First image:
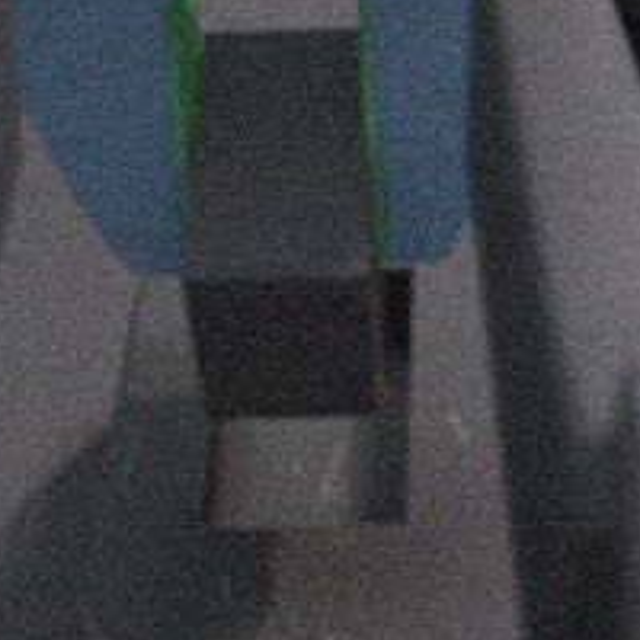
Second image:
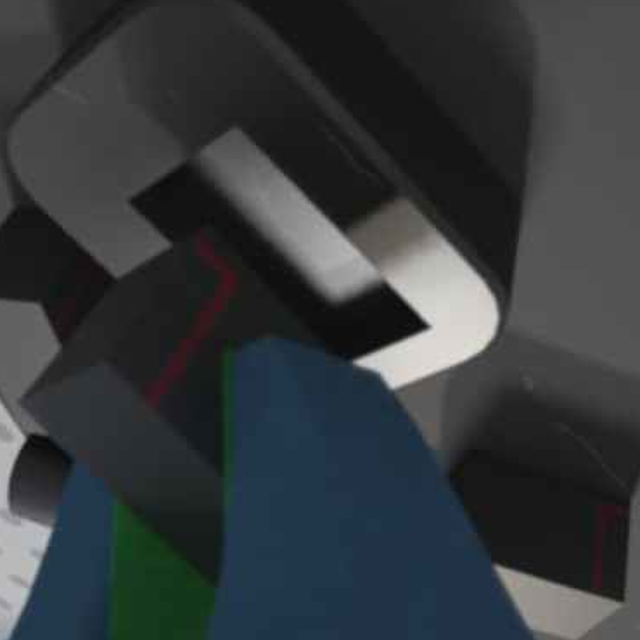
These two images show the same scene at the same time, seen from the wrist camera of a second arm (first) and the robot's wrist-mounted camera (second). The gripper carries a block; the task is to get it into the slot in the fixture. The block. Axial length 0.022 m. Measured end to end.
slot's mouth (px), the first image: [313, 390]
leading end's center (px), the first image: [299, 289]
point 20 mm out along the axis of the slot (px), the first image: [291, 259]
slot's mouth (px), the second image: [279, 265]
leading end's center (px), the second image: [256, 352]
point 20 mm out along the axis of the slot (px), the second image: [229, 382]
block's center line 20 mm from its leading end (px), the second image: [180, 477]
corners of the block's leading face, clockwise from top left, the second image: [119, 277], [209, 222], [397, 425], [295, 458]
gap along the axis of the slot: 0.0138 m
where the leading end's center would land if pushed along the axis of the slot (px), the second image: [288, 274]
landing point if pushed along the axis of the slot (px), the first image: [314, 378]

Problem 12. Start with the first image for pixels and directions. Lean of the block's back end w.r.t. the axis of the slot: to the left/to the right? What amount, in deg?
right, 1 deg

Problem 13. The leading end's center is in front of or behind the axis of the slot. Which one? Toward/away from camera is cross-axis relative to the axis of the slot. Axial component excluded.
behind

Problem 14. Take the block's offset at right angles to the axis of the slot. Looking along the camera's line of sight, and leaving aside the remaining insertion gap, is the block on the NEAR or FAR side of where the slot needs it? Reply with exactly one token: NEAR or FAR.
FAR

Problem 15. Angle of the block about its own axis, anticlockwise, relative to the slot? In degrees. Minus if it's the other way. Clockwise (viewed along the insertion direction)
1

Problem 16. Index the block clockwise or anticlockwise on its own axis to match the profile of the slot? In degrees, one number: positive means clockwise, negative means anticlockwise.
1

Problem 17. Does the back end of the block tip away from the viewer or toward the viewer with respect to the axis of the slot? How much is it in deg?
toward, 6 deg

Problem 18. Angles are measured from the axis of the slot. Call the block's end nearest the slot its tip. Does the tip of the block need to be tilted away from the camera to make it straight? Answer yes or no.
no

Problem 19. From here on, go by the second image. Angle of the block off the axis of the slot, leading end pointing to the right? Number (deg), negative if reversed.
6

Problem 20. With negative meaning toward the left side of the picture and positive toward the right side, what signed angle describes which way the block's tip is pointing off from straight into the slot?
+6°

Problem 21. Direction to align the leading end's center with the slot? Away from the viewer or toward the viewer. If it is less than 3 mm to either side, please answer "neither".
neither
